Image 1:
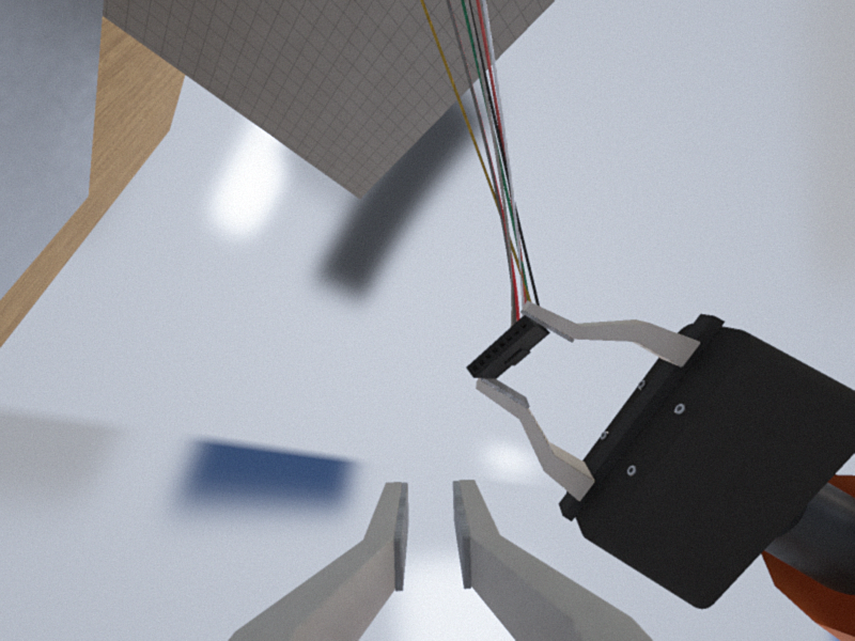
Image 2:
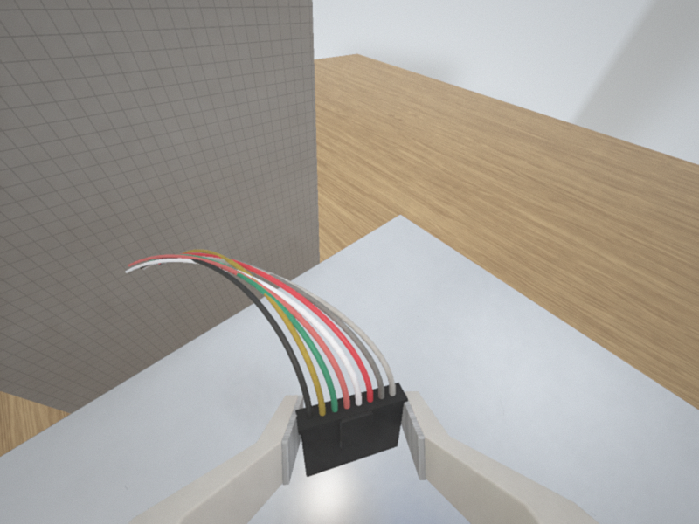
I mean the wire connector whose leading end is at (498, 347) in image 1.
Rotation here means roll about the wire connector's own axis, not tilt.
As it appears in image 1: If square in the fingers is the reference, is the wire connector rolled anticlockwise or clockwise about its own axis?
clockwise
